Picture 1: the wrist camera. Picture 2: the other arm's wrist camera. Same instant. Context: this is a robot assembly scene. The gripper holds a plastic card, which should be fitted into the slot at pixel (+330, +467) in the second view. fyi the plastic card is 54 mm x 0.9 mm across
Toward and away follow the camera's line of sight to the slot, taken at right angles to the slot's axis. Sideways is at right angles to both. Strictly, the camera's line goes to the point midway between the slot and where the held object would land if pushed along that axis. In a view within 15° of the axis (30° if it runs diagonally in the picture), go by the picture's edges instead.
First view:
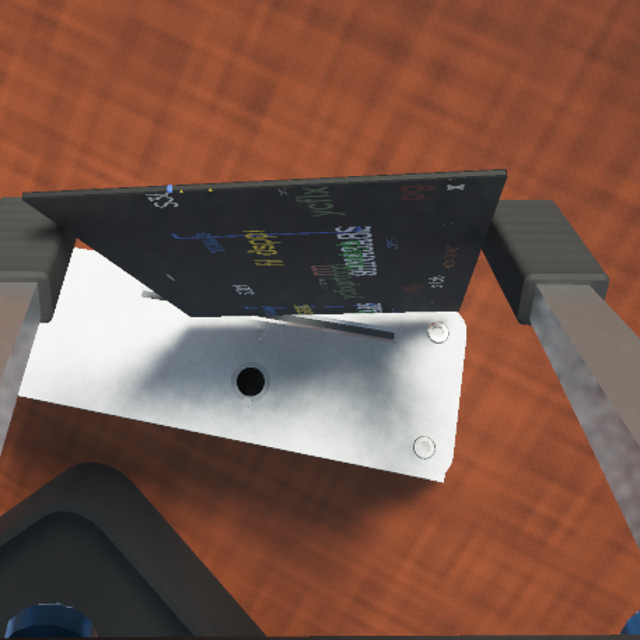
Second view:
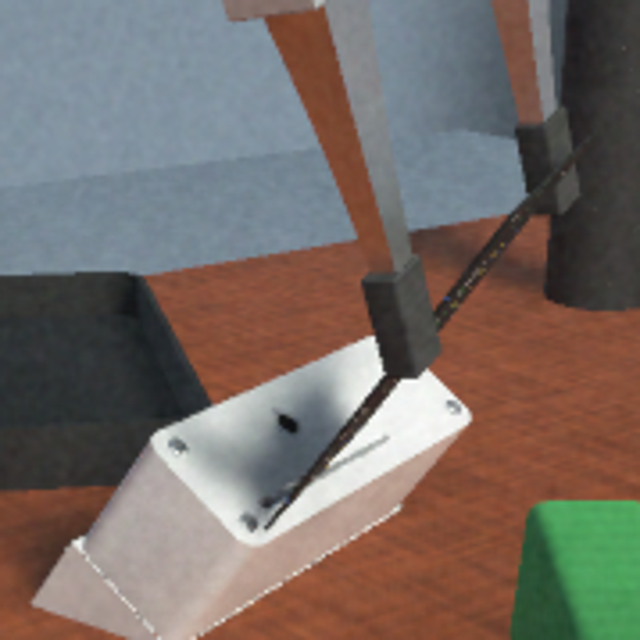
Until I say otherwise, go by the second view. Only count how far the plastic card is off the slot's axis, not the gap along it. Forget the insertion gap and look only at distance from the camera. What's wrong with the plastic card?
Too close to the camera.
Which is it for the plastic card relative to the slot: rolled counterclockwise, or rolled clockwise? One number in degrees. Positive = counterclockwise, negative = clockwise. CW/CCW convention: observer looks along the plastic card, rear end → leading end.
11
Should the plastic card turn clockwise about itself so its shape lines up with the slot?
Yes
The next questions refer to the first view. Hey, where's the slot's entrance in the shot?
(263, 313)
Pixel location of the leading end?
(321, 312)
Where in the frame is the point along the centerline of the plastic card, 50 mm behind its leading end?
(292, 257)
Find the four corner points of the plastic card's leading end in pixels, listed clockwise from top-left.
(197, 313), (451, 307), (451, 311), (197, 317)
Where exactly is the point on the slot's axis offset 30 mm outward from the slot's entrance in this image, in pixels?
(237, 286)
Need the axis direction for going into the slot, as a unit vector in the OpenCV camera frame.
[0.17, 0.33, 0.93]
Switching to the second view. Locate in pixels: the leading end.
(316, 474)
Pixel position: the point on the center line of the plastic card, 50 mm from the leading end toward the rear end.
(446, 309)
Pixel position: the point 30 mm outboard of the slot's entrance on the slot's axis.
(403, 376)
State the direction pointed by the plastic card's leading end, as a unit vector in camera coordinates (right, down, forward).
[-0.45, 0.62, 0.64]
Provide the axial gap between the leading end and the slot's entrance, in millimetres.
5 mm
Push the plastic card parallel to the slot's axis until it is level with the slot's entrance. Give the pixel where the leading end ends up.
(305, 489)
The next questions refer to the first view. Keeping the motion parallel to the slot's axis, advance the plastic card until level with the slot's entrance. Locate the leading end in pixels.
(323, 316)
